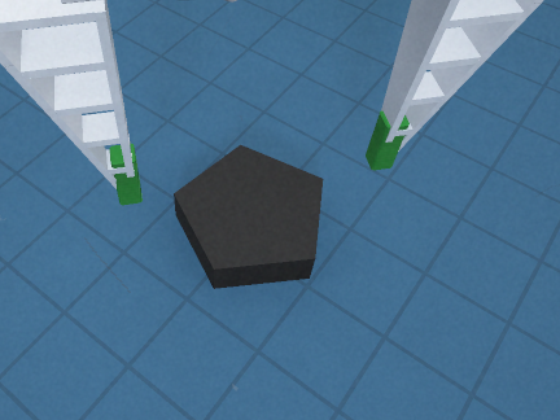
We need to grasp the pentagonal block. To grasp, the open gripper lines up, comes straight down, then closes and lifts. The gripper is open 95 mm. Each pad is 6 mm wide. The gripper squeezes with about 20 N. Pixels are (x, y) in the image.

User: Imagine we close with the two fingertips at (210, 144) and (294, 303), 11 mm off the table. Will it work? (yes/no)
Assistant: yes
